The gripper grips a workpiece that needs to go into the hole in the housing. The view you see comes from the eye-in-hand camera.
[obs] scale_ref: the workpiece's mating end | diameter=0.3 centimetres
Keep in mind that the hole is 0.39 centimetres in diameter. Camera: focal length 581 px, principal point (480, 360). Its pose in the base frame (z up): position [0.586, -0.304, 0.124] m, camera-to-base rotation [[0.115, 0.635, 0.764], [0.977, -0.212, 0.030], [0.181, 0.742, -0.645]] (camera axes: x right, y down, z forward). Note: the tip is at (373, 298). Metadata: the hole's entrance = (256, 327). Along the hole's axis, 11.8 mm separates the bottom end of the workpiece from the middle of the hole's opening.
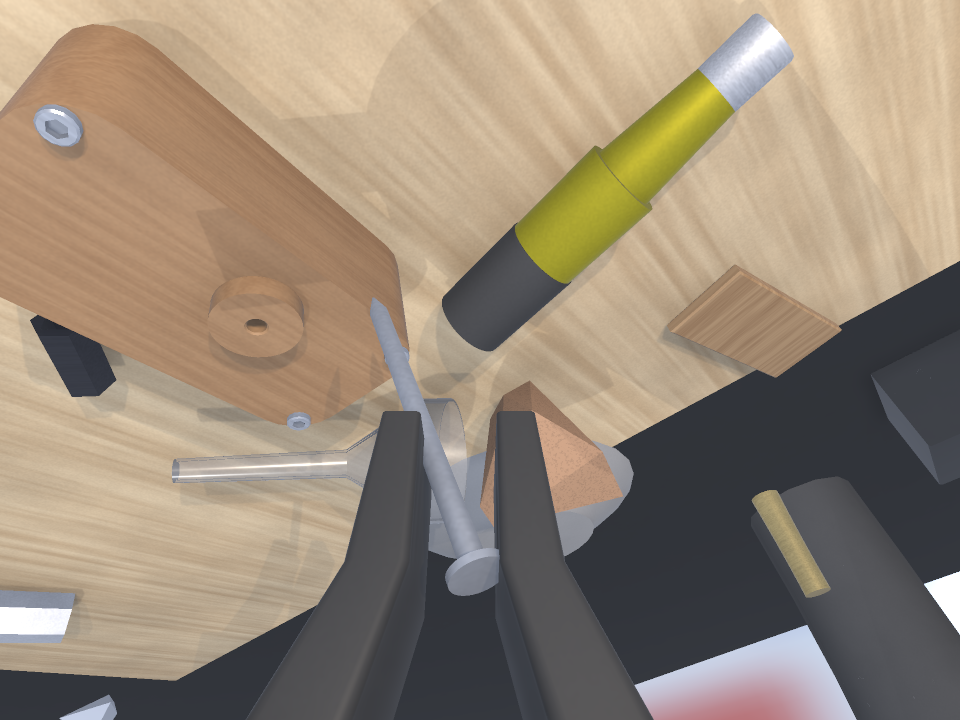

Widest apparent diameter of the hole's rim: 21 px
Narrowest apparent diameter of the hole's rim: 14 px
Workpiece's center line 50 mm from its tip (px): (463, 535)
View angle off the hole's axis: 45 deg
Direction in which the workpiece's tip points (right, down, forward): [-0.33, -0.60, 0.73]
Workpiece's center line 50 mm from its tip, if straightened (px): (400, 585)
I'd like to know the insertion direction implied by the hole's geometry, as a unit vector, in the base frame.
[0.00, 0.00, -1.00]
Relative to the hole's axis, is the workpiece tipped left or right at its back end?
Right
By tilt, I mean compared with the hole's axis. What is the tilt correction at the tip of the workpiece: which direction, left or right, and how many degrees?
Right, 7°
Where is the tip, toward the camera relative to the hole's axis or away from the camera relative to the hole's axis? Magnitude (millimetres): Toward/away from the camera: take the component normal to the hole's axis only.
Toward, 19 mm
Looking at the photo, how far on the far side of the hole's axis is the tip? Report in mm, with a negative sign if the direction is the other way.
-19
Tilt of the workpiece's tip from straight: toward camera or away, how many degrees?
Away, 11°
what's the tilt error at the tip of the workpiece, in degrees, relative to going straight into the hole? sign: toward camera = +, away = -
-11°
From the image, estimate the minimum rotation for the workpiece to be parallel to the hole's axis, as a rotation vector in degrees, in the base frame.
[10, 8, 0]
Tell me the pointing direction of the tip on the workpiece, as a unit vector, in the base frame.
[0.14, -0.17, -0.98]
